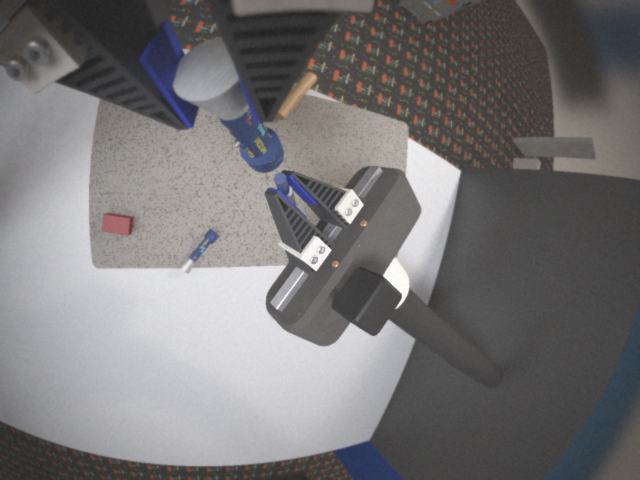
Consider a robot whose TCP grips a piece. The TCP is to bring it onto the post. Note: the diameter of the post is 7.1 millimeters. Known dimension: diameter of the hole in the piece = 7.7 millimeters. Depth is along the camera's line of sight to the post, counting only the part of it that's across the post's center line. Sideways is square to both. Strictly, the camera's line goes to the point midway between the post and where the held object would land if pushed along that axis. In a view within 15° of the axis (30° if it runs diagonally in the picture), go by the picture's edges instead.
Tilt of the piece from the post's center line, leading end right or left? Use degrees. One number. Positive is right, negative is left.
4
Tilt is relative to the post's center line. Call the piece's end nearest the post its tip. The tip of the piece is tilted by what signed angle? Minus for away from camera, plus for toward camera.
-11°
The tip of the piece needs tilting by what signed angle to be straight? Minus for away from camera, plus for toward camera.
+11°
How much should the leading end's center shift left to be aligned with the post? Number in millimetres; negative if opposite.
-3
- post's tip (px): [279, 178]
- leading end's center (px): [265, 155]
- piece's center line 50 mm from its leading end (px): [233, 105]
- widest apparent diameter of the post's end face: 13 px
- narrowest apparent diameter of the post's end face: 11 px
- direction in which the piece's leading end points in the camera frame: [-0.01, -0.01, 1.00]
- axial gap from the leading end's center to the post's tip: 27 mm
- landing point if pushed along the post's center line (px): [274, 178]
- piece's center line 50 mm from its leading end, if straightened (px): [237, 80]
